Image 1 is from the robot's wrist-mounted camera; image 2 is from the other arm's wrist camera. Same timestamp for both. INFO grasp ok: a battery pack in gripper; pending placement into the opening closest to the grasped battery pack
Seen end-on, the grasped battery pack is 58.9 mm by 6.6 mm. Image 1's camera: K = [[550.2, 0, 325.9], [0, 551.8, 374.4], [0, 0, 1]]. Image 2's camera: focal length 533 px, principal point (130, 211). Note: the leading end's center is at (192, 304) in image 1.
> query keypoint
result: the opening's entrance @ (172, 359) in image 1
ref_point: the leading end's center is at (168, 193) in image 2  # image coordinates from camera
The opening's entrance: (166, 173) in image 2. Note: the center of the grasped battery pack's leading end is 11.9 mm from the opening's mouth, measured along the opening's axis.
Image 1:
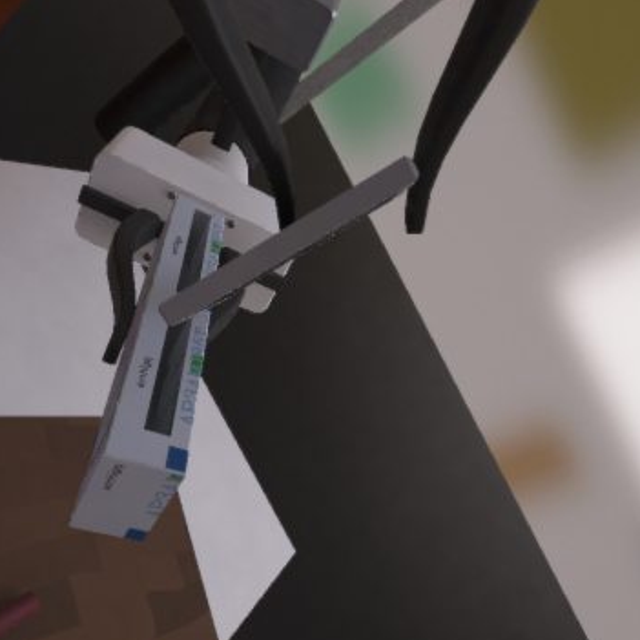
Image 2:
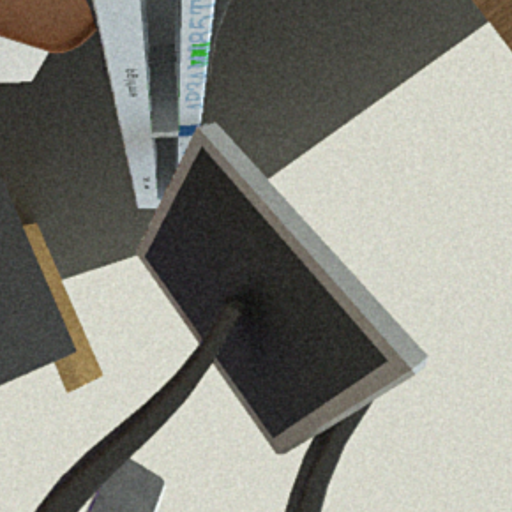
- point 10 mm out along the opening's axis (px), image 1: (183, 337)
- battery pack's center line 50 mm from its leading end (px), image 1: (326, 224)
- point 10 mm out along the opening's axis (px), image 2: (167, 201)
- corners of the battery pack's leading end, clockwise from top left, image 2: (197, 126), (208, 123), (147, 244), (137, 247)
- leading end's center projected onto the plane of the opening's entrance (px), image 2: (167, 157)
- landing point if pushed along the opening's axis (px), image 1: (180, 329)
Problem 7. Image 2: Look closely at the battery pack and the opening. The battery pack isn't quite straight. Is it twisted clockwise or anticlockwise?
clockwise
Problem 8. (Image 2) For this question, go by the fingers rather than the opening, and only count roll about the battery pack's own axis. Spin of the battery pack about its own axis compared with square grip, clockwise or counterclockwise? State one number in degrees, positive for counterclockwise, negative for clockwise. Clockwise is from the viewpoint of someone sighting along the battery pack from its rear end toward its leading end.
-5
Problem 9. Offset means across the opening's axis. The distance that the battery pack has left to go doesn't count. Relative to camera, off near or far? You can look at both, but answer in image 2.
Near
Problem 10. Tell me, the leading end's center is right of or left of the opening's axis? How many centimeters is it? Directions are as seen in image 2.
right, 0.05 cm
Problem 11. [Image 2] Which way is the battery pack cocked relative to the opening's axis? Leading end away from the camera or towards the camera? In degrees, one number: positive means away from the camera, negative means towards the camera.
11
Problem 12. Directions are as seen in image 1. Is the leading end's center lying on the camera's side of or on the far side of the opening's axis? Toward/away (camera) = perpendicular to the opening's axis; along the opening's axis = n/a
far side
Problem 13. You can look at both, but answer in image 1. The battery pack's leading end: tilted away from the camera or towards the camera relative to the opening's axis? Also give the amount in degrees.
towards, 17°
